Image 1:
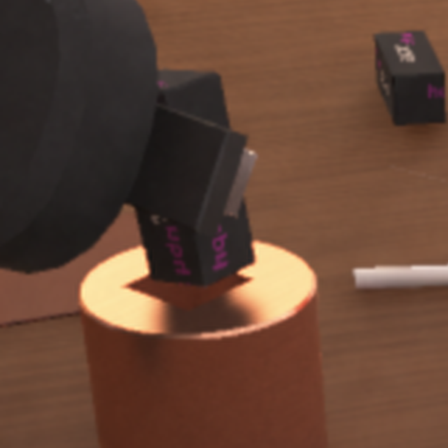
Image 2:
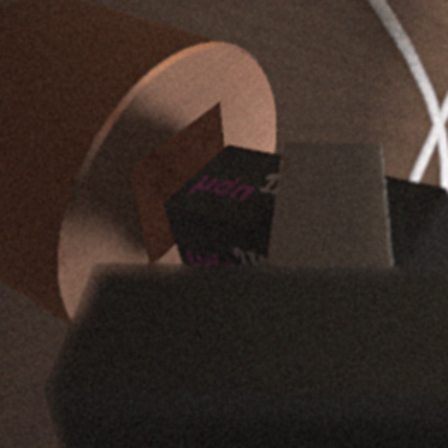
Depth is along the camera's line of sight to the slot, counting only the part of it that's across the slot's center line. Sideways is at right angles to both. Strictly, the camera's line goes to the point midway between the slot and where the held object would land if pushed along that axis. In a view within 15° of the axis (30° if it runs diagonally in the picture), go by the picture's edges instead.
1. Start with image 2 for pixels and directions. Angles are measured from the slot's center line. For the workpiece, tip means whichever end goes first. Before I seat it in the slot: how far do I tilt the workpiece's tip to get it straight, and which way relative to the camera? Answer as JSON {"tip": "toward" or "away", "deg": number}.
{"tip": "toward", "deg": 7}

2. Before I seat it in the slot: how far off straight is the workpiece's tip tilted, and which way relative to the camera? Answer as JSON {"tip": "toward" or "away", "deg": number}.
{"tip": "away", "deg": 7}

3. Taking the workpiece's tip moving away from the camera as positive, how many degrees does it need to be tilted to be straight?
-7°

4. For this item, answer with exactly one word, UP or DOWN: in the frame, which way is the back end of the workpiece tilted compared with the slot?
UP

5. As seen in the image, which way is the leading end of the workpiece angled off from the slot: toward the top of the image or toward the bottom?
bottom

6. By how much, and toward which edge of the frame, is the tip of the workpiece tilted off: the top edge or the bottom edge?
7° toward the bottom edge

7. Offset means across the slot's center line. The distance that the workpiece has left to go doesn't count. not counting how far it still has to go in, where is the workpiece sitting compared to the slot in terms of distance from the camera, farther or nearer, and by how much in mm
farther, 4 mm

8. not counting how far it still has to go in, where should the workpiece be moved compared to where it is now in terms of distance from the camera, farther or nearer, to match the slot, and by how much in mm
nearer, 4 mm

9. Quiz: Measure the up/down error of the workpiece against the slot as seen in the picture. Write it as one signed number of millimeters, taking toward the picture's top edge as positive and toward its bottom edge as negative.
-3 mm

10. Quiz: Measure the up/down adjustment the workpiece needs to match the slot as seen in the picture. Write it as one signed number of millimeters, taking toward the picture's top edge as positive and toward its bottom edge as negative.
+3 mm
